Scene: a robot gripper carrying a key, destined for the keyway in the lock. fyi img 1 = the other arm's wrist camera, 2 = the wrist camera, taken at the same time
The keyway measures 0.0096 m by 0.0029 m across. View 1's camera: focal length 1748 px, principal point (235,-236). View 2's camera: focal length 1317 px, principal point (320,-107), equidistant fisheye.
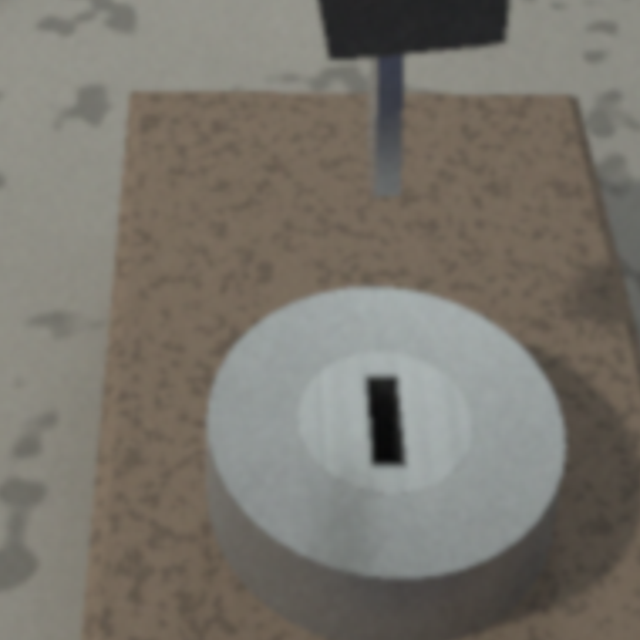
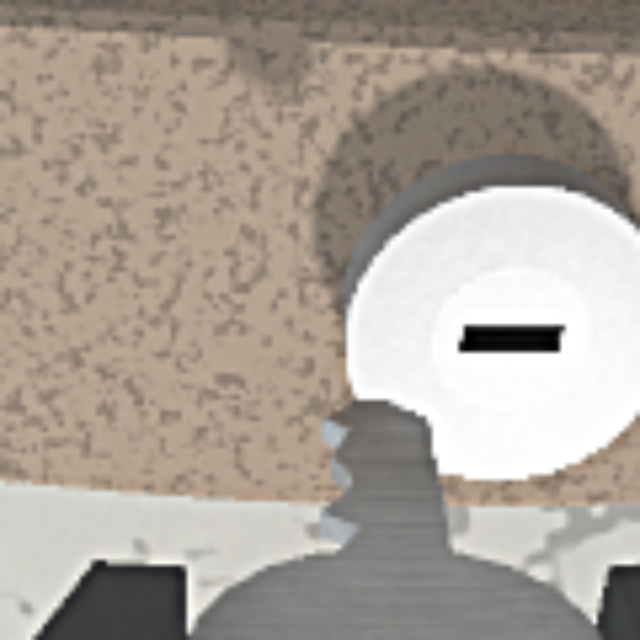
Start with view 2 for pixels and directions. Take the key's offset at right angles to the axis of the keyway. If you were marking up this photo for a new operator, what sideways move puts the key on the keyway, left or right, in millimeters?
Right, 13 mm

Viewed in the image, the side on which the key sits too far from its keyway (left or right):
Left

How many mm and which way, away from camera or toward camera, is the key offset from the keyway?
4 mm toward the camera.

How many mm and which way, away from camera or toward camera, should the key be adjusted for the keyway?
4 mm away from the camera.

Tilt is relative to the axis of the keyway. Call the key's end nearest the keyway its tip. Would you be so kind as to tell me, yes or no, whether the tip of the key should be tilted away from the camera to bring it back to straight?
Yes
